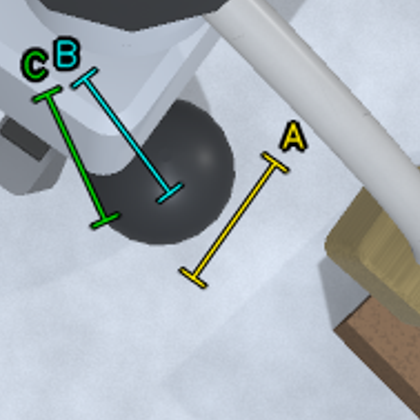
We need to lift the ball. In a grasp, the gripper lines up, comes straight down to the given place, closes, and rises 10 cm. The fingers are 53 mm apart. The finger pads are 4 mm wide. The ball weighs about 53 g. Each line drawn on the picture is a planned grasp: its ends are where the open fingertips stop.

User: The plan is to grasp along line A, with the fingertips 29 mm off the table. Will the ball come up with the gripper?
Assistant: No.
